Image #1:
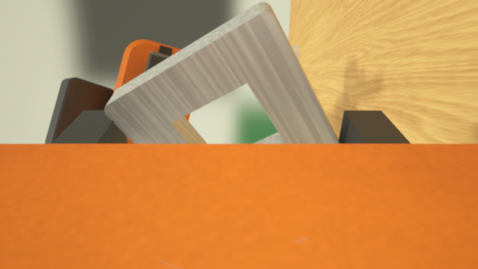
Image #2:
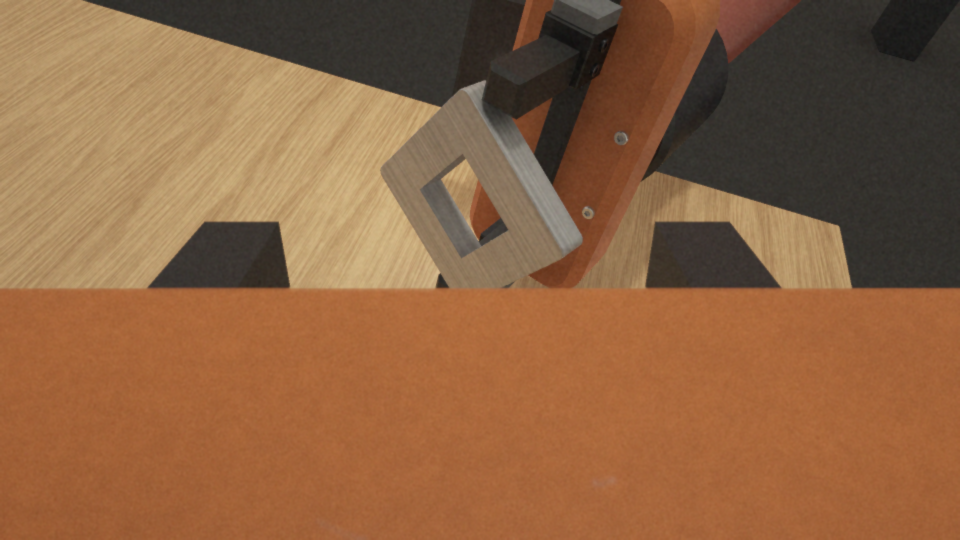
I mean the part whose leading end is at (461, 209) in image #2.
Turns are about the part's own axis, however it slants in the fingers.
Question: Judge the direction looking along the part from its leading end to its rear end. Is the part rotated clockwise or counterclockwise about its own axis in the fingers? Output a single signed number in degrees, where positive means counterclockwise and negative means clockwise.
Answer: -30.6
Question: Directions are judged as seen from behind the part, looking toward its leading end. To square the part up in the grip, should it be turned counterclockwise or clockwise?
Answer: Clockwise
